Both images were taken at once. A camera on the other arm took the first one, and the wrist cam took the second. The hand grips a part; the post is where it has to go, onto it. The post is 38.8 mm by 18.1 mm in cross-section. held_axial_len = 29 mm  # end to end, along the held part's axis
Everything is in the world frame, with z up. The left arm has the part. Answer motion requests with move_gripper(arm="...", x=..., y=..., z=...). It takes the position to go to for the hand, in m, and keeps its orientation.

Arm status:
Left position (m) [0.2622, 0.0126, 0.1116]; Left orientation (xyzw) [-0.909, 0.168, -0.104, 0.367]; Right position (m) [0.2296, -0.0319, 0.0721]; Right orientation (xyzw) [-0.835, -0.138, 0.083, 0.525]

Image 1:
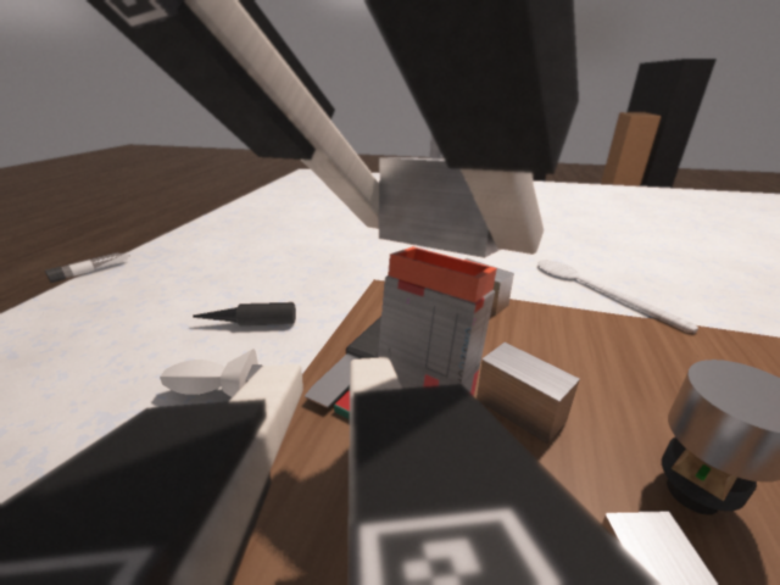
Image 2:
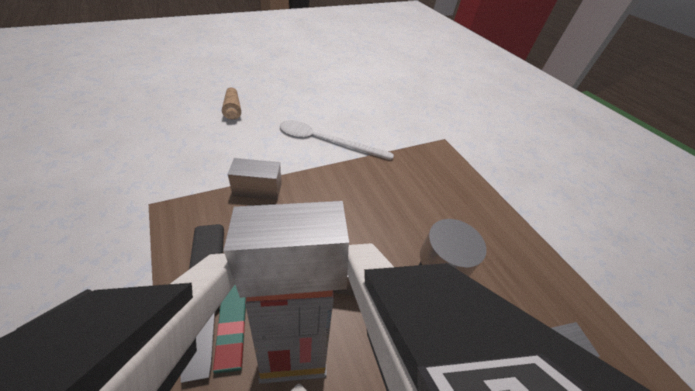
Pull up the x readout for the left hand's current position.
0.2622 m
